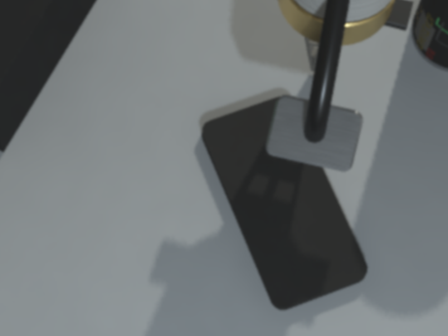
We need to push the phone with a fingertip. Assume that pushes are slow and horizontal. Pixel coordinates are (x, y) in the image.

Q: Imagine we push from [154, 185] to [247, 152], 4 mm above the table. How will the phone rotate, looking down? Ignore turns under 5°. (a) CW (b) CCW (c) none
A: a
